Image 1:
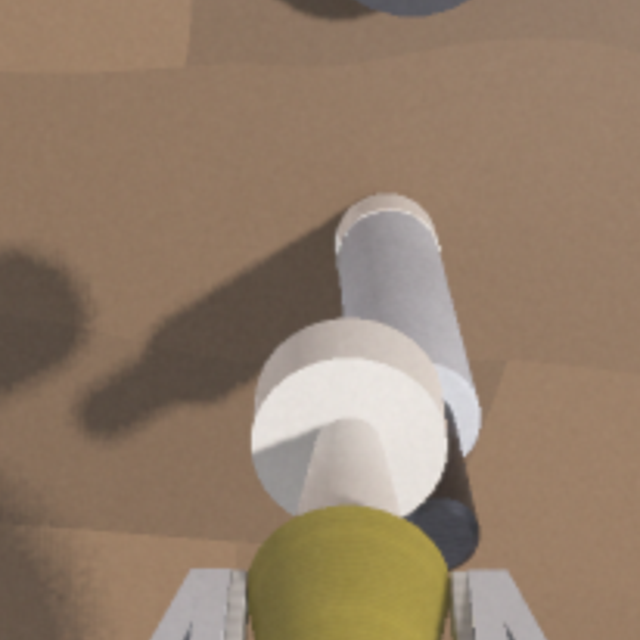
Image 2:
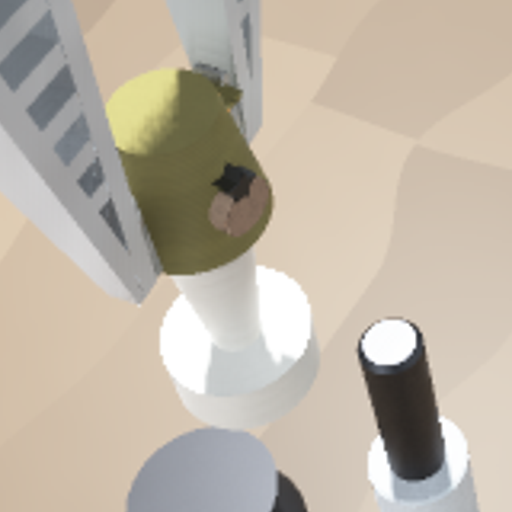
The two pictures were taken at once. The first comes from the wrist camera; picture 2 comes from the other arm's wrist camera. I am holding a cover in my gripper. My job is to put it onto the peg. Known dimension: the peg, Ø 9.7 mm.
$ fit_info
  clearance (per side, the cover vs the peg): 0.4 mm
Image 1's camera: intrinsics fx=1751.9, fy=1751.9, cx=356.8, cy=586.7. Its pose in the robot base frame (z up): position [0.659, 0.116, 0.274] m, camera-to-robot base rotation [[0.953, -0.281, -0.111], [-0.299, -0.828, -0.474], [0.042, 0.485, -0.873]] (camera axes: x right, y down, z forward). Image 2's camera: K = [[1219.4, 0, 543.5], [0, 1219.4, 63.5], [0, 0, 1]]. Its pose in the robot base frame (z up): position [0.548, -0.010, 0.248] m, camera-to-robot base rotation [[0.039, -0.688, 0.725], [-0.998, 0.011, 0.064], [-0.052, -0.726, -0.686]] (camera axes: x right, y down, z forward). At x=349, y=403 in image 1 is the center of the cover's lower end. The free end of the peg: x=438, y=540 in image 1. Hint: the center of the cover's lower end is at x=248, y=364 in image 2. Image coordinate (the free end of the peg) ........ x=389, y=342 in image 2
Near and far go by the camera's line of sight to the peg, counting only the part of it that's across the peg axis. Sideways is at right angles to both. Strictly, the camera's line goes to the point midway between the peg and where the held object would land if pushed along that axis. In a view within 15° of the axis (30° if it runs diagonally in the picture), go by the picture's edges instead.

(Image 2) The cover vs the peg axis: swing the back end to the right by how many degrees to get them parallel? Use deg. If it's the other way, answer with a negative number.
-1.6
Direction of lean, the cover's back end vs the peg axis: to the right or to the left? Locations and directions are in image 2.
right
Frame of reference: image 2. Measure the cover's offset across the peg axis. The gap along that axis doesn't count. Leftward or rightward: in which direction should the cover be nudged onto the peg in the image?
Rightward
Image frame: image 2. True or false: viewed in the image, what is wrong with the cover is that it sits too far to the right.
False
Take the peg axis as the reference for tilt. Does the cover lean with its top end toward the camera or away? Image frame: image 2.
toward
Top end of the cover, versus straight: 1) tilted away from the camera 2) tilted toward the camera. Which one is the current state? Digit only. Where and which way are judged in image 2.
2
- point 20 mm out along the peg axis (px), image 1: x=454, y=629
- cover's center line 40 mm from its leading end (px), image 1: x=348, y=611
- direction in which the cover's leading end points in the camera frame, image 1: [0.00, -0.55, 0.84]
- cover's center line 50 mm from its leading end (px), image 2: x=172, y=141
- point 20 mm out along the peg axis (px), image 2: x=368, y=256
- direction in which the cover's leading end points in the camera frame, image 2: [0.00, 0.68, 0.73]
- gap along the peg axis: 0.9 mm
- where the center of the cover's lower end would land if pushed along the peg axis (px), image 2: x=250, y=368
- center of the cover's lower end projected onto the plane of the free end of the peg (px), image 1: x=348, y=400
